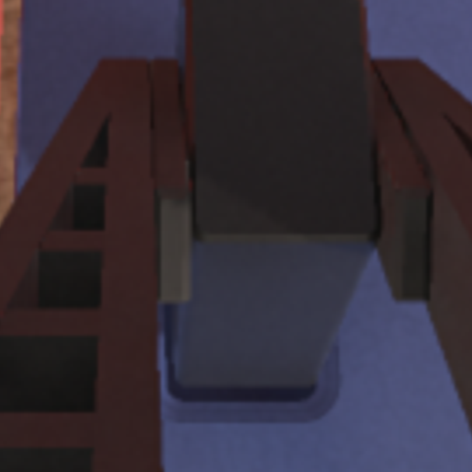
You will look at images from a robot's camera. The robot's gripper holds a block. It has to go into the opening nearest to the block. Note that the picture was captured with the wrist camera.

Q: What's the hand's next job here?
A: It's lined up and straight, so slide it straight in.
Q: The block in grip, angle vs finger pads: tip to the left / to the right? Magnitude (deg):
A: 0°
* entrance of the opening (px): (237, 254)
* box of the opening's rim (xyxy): [163, 122, 318, 399]
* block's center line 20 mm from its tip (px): (256, 175)
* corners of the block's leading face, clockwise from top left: (176, 122), (299, 122), (313, 382), (179, 382)
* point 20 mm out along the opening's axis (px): (250, 185)
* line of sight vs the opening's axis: 16°
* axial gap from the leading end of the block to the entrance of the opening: 2.5 mm
